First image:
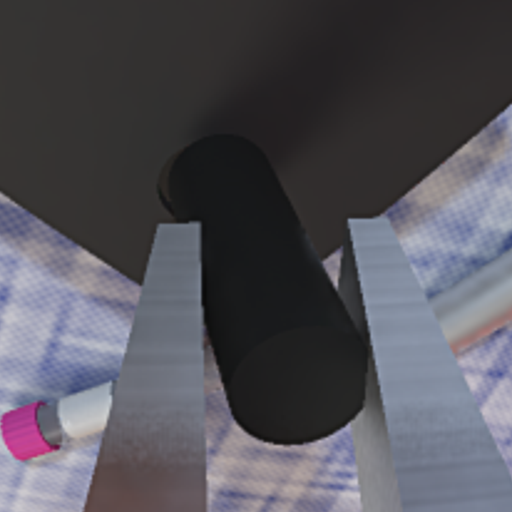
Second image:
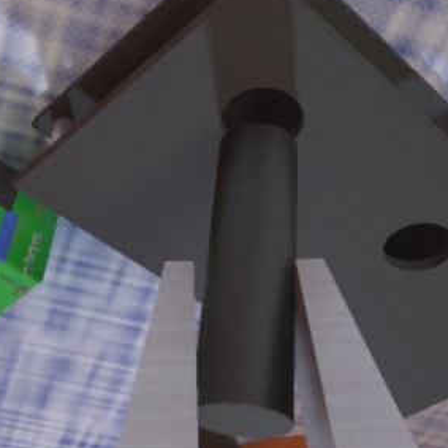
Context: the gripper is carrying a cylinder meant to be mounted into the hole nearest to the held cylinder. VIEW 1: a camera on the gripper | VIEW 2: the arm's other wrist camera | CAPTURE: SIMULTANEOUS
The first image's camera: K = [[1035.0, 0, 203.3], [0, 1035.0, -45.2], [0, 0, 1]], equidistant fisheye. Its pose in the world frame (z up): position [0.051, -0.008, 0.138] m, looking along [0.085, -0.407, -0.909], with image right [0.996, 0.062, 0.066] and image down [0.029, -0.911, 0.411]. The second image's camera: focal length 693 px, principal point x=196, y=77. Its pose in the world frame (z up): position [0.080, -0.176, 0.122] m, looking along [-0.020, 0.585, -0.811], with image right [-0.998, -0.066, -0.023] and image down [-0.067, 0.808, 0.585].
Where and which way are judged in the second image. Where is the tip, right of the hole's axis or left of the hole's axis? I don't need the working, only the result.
left

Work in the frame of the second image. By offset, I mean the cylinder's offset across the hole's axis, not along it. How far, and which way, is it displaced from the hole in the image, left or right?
1.1 mm left

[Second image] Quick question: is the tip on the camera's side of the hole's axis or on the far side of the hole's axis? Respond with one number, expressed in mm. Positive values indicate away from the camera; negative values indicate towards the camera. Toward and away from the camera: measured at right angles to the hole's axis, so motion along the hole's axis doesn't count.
3.2

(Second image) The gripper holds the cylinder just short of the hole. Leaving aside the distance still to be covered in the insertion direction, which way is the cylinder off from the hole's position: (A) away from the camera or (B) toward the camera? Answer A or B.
A

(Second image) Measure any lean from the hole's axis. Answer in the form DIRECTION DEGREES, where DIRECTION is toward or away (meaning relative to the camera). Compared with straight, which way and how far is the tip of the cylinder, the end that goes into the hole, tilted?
toward 11
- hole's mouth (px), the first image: x=212, y=184
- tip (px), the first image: x=220, y=182
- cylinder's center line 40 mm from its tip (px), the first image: x=285, y=346
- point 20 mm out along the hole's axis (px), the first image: x=224, y=280
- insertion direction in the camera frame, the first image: [-0.07, -0.41, 0.91]
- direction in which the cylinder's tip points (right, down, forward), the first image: [-0.15, -0.22, 0.96]
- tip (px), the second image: x=258, y=147
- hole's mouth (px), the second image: x=262, y=120
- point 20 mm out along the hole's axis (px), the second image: x=269, y=199
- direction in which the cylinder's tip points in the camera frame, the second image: [0.11, -0.73, 0.67]
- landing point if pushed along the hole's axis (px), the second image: x=257, y=134
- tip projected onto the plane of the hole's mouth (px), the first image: x=218, y=165
